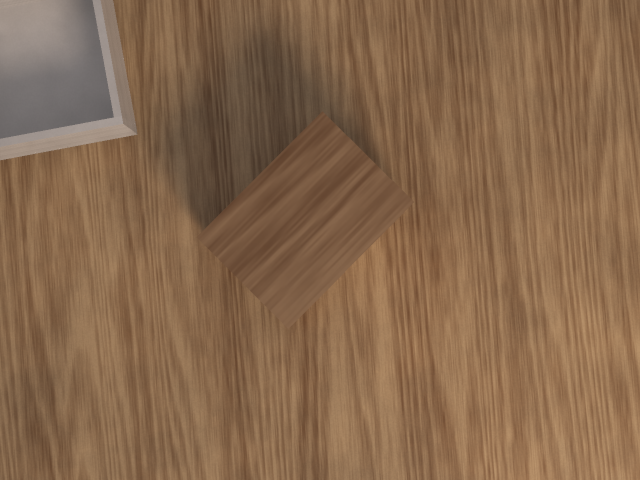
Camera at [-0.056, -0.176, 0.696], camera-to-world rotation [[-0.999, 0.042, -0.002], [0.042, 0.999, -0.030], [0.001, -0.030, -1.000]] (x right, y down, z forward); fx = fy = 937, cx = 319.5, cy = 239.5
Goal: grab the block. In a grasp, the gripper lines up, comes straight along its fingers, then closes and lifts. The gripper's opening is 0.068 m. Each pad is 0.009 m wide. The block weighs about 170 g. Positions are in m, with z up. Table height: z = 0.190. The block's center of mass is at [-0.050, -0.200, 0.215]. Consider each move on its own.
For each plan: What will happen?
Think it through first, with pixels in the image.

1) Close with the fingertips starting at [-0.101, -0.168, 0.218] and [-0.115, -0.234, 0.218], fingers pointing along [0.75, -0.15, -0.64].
Open fingertips: [408, 281] and [428, 149]
Their height above the table: 0.028 m
Way in: clear.
Between the pads: nothing. They close 0.004 m short of it.
Answer: The fingers miss it, and close on air.

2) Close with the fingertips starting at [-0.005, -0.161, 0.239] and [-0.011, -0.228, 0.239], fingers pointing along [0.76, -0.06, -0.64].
Open fingertips: [216, 304] and [222, 164]
Their height above the table: 0.049 m
Way in: clear.
The fingers overlap it by 0.009 m from their tips.
They meet a corner or a slope.
That's too steep for friction to hold.
Answer: It slips out of the fingers as they lift.
